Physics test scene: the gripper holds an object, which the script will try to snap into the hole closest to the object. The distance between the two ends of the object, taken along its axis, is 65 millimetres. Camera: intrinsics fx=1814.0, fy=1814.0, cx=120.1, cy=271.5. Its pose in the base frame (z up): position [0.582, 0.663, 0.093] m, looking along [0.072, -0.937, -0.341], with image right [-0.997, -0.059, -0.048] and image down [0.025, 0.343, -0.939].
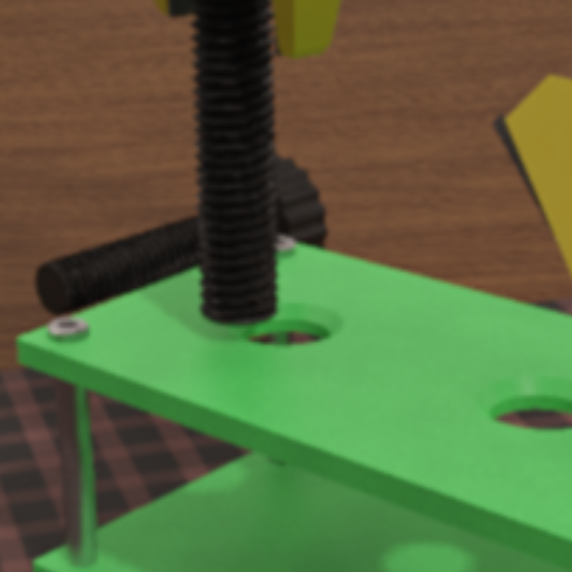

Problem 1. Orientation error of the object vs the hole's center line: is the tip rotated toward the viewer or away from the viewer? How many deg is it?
1° toward
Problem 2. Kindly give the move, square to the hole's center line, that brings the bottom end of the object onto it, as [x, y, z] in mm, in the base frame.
[-6.8, -3.7, 0.0]
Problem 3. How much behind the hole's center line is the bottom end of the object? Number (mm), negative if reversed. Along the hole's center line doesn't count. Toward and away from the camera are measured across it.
-3.7
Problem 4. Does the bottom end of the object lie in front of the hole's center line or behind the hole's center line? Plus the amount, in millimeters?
3.7 mm in front
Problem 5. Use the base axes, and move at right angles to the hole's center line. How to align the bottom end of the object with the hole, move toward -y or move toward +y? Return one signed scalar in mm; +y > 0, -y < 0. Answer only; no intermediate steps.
-3.7
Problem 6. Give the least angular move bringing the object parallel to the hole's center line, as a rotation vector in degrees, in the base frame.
[-1, 0, 0]
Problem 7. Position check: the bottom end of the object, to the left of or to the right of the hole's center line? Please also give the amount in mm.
6.8 mm left
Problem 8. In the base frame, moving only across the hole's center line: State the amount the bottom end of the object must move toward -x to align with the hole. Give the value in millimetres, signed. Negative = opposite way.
6.8
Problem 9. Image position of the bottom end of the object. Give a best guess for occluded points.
(239, 313)
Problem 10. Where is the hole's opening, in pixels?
(285, 323)
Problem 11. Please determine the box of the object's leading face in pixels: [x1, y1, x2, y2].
[201, 299, 278, 327]
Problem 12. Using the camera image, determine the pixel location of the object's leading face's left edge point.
(200, 313)
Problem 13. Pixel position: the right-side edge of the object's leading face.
(278, 312)
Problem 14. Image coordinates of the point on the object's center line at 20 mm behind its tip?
(236, 183)
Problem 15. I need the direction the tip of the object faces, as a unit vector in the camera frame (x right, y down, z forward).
[0.05, 0.94, 0.33]
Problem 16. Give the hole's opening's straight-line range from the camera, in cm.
27.4 cm
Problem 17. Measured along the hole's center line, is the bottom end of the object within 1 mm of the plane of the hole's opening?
No
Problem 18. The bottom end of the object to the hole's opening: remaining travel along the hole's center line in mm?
3.3 mm
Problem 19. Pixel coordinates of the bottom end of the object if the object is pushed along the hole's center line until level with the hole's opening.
(240, 333)
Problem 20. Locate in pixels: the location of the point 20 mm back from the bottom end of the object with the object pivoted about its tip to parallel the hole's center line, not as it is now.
(236, 183)
